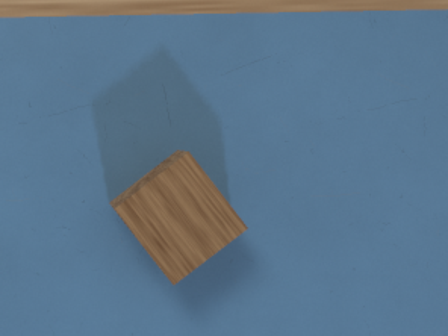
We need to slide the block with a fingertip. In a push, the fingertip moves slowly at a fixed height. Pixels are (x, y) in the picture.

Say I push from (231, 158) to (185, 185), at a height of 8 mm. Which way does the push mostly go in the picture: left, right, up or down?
left

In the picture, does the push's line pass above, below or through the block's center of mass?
Above it

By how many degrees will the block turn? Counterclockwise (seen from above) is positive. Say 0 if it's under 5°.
16
